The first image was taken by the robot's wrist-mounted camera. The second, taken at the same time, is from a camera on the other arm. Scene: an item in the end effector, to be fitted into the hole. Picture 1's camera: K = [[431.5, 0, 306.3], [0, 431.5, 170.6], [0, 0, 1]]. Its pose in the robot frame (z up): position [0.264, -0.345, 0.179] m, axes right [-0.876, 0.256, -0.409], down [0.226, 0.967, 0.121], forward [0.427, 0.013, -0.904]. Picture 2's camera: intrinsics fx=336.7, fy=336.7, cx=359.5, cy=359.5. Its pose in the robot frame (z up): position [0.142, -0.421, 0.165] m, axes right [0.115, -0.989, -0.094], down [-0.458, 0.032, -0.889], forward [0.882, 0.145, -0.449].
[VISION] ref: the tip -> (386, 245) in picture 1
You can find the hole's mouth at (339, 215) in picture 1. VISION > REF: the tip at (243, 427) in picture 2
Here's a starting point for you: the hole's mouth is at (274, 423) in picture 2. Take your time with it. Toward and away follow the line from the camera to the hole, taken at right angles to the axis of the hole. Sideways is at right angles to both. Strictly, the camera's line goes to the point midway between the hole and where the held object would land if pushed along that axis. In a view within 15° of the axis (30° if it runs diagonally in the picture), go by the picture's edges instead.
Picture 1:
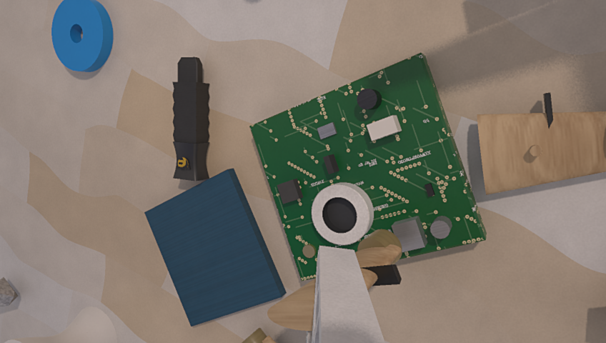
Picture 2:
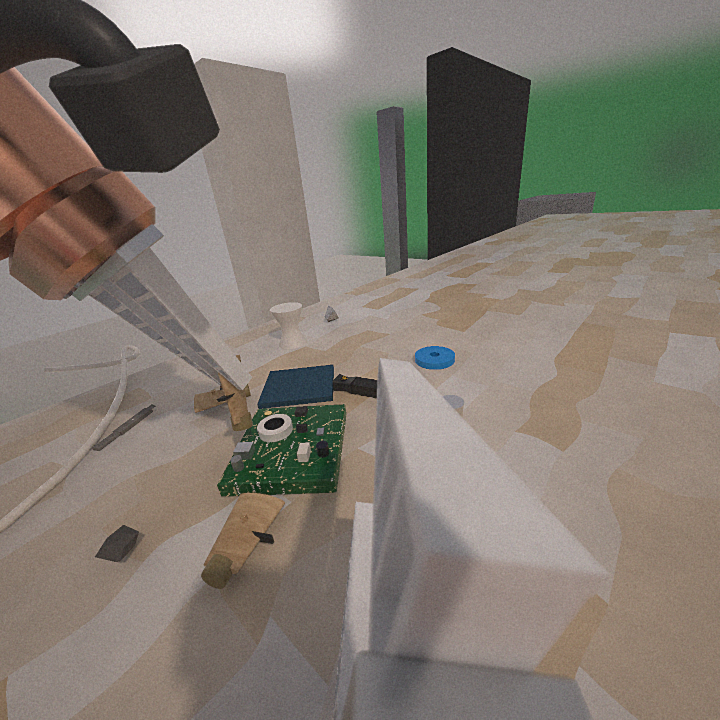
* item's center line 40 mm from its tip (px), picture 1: (318, 301)
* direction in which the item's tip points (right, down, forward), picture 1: [0.63, -0.29, 0.72]
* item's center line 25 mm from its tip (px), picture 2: (235, 391)
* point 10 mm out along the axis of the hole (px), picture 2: (271, 412)
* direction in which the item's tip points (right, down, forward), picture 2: [0.16, 0.98, 0.14]
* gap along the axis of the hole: 12 mm
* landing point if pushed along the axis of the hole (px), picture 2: (247, 441)
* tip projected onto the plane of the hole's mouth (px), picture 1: (393, 236)
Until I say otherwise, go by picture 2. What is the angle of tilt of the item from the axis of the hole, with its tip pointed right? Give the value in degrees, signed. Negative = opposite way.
-4
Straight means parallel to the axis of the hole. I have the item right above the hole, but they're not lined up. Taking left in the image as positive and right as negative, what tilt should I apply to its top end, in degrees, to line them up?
4°
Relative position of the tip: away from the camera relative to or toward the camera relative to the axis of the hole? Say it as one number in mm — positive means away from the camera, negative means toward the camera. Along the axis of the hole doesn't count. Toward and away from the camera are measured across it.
-11
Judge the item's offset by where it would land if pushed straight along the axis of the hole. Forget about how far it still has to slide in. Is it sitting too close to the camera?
Yes
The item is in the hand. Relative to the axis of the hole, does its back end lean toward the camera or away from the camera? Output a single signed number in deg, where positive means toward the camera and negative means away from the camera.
-19
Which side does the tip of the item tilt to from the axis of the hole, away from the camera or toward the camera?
toward
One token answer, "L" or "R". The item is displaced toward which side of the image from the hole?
L
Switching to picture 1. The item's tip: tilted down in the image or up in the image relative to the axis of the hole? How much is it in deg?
up, 11 degrees
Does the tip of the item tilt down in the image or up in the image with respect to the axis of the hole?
up
